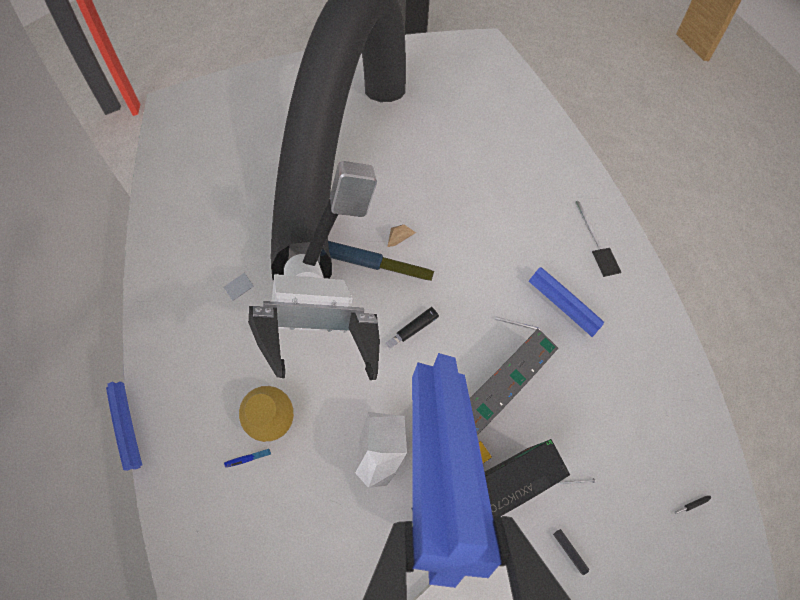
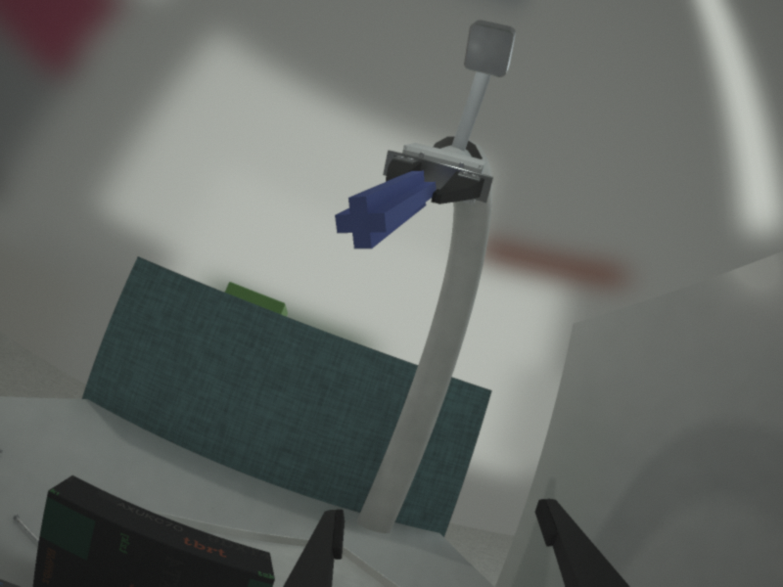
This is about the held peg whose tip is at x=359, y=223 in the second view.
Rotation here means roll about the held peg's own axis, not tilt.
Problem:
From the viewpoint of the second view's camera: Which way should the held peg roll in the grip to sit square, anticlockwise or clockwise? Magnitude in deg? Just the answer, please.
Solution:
17° clockwise
